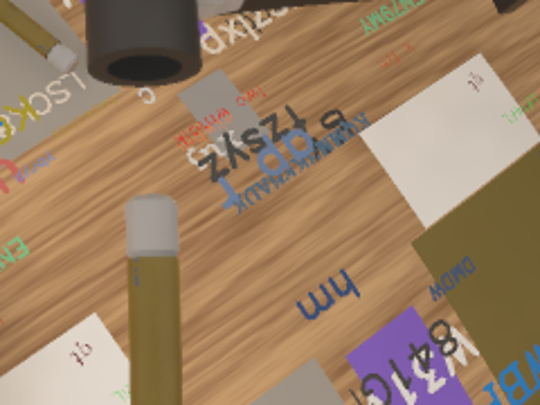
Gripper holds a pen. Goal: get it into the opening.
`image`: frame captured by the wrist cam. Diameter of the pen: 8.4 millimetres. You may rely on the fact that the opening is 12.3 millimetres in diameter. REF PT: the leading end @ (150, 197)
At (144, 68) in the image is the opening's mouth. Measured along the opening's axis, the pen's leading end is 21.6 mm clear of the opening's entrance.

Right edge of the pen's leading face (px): (170, 197)
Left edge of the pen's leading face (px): (130, 198)
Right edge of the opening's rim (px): (182, 67)
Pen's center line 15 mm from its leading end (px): (153, 290)
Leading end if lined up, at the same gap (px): (150, 195)
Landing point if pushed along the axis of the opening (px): (144, 71)

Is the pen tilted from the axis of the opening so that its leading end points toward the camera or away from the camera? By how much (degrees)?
Away, 0.1°
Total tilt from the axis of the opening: 0.1°
